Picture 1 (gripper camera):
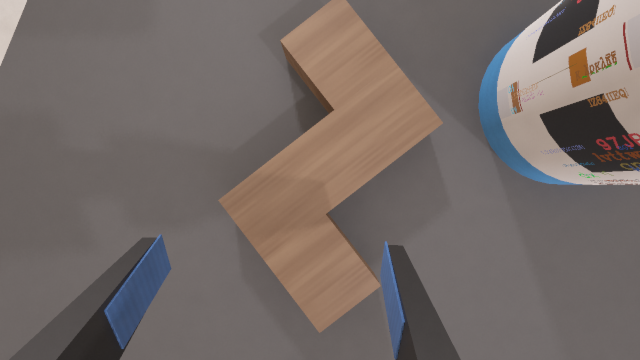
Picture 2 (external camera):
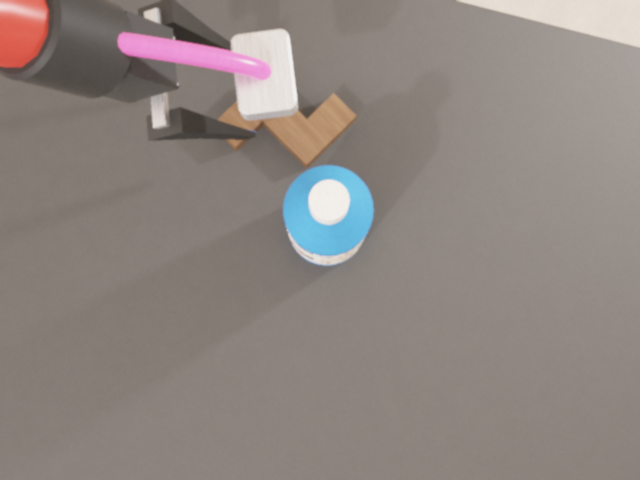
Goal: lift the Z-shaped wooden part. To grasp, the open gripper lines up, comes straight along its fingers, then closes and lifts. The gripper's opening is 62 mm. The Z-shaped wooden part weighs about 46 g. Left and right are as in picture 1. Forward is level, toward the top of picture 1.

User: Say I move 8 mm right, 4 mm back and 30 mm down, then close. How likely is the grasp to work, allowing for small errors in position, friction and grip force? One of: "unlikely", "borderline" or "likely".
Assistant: borderline

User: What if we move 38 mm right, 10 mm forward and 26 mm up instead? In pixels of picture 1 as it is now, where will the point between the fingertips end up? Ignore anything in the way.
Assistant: (439, 233)

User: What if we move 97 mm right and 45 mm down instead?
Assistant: (522, 233)

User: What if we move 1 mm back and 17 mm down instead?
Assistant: (282, 247)
